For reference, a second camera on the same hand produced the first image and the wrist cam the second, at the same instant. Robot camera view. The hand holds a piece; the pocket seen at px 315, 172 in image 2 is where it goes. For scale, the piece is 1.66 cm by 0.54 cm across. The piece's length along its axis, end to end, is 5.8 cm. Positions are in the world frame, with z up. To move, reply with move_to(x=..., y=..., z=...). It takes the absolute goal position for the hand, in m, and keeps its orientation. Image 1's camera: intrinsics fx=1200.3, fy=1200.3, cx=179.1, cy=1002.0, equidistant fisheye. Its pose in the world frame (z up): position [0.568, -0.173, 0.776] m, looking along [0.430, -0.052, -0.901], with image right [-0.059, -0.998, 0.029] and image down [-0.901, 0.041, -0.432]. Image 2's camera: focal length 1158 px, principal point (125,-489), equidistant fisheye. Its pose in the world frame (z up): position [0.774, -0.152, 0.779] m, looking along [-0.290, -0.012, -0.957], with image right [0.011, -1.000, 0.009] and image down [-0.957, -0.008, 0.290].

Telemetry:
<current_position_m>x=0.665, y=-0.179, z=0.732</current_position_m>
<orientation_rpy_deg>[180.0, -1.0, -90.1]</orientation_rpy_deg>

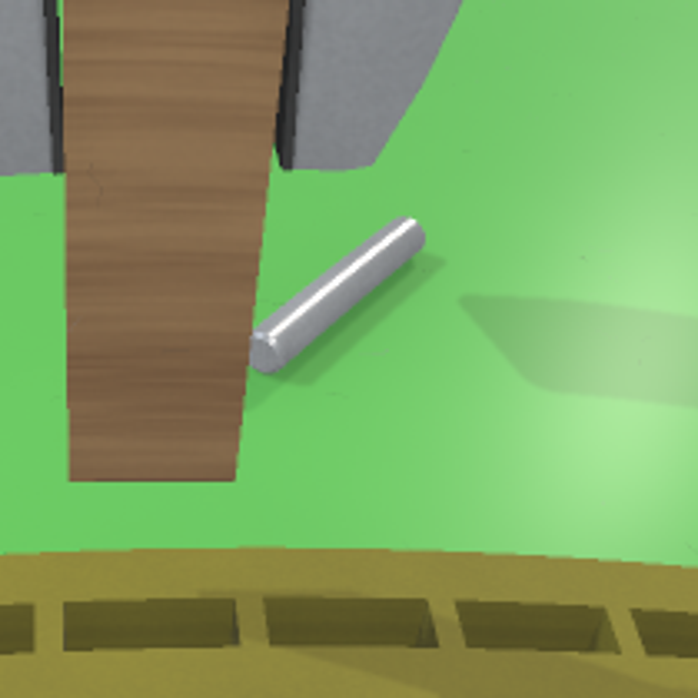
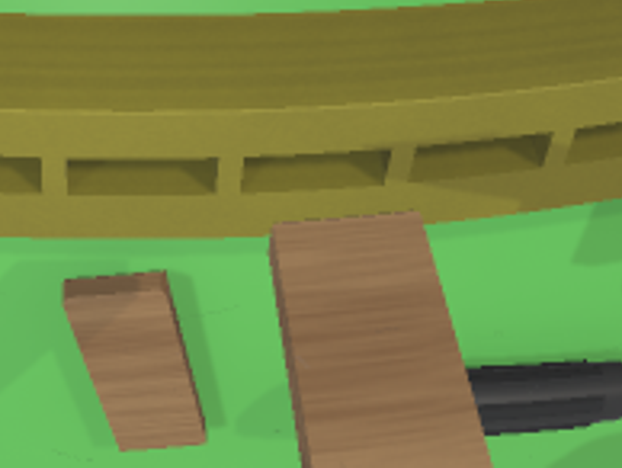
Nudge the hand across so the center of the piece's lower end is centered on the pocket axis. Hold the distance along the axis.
move_to(x=0.657, y=-0.179, z=0.732)
